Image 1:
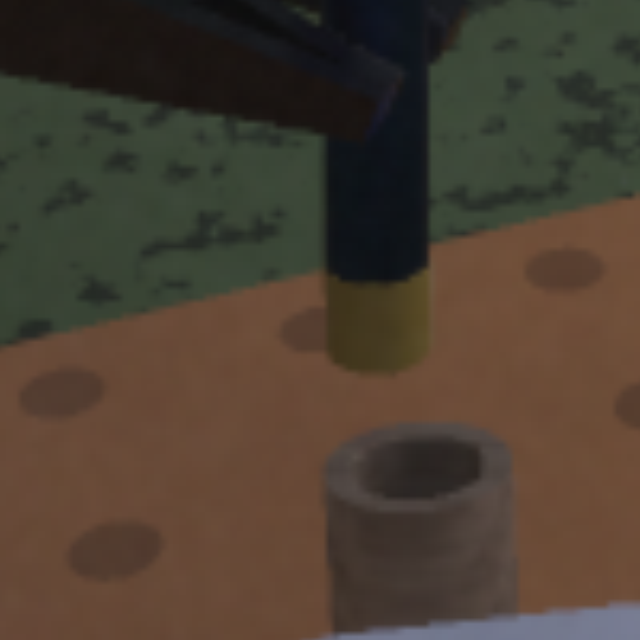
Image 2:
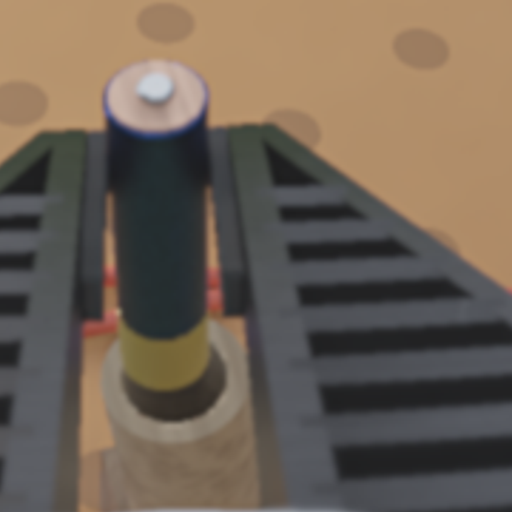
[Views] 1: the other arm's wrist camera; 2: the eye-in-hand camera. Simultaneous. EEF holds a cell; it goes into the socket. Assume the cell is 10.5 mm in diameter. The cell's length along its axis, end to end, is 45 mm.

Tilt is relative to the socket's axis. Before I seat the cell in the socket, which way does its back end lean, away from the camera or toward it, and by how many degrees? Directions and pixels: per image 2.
Away from the camera, by 3 degrees.
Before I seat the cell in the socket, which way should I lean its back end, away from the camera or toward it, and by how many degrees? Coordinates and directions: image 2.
Toward the camera, by 3 degrees.
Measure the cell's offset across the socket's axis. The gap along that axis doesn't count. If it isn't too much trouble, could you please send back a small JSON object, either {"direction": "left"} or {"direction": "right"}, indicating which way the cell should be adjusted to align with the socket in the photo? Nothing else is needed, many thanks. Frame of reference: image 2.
{"direction": "right"}
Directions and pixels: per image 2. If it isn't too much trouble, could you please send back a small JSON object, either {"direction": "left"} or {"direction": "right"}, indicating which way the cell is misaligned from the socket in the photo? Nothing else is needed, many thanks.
{"direction": "left"}
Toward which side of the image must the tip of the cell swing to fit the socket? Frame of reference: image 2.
Right
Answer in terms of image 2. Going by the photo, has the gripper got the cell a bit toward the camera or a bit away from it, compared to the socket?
A bit toward the camera, 3.8 mm.
